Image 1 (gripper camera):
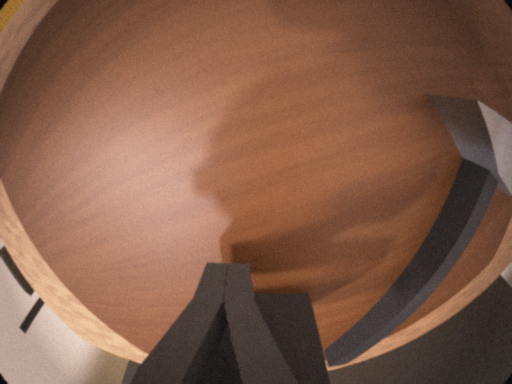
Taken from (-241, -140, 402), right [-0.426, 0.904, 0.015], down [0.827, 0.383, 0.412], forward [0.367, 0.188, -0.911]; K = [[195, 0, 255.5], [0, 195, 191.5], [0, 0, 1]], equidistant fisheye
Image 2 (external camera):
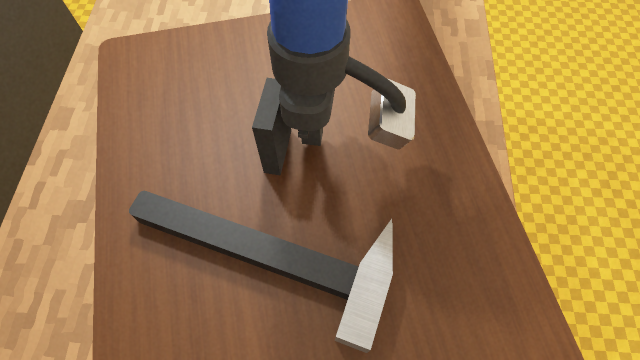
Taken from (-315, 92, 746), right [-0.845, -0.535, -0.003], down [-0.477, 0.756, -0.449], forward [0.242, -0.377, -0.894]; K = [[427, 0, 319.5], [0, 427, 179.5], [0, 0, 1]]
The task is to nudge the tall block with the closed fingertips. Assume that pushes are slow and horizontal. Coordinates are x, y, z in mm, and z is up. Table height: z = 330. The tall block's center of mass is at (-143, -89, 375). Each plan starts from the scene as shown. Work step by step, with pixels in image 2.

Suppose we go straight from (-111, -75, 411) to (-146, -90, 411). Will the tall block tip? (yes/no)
Center of mass: (274, 129)
Path: (234, 103) to (273, 109)
The push is 81 mm up, and the edge of the base is 9 mm past the center of mass.
Tipping takes table friction over about 0.1, and most tables have more.
Answer: yes

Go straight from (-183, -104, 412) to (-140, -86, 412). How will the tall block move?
Center of mass: (274, 129)
Path: (313, 114) to (266, 108)
The push is 82 mm up, and the edge of the base is 9 mm past the center of mass.
Tipping takes table friction over about 0.1, and most tables have more.
Answer: It starts to tip over.
